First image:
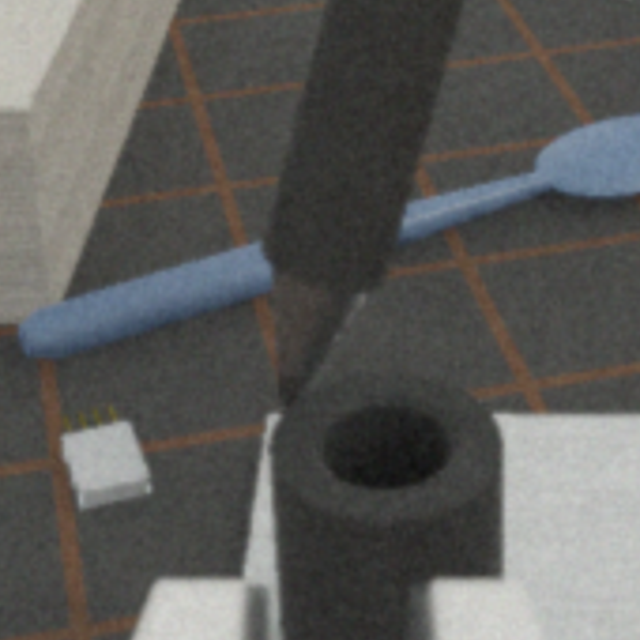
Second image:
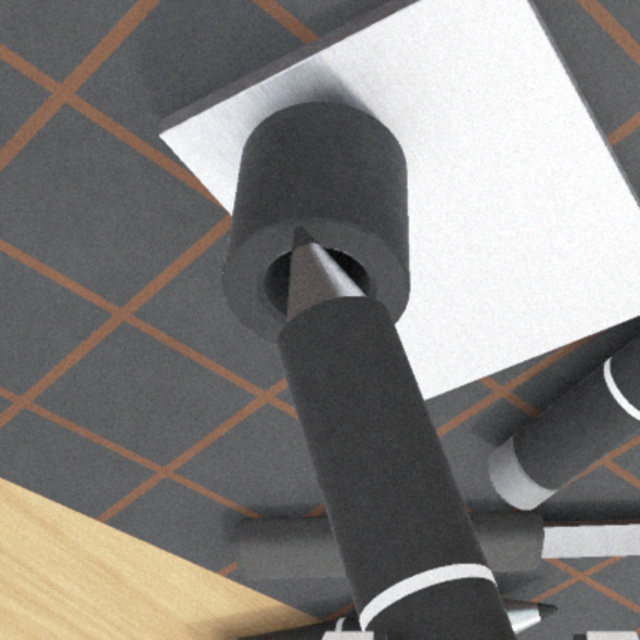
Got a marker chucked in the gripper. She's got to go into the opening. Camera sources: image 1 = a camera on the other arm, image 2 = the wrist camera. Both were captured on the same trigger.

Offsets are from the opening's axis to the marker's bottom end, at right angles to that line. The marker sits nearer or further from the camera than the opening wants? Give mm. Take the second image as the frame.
Nearer, 14.4 mm.
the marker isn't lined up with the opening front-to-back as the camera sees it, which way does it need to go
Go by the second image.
back, away from the camera
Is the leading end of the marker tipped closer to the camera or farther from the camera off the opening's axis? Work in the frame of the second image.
closer
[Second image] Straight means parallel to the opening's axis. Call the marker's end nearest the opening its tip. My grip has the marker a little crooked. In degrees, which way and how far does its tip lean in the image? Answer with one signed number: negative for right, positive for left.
18°
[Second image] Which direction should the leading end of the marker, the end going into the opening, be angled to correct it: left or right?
right
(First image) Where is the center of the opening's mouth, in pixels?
(385, 440)
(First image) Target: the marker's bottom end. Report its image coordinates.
(285, 403)
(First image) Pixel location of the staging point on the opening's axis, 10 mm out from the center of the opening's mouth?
(383, 378)
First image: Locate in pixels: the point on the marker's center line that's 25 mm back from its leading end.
(331, 237)
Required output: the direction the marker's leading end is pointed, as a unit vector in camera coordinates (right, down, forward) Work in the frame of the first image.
[-0.25, 0.93, 0.26]
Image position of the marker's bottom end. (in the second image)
(299, 230)
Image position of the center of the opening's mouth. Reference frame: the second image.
(317, 290)
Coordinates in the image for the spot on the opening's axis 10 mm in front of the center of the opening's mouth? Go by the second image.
(314, 333)
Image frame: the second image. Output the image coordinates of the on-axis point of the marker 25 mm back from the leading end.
(342, 355)
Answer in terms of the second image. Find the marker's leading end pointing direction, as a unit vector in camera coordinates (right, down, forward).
[-0.34, -0.76, 0.55]
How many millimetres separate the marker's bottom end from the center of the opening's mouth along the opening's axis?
1.7 mm
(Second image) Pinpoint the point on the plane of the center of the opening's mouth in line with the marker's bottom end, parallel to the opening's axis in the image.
(299, 223)
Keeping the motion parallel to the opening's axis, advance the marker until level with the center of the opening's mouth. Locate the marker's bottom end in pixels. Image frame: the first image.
(286, 413)
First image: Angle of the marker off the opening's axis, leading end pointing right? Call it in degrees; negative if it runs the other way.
-17
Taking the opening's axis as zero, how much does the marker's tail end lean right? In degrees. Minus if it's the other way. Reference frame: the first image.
17
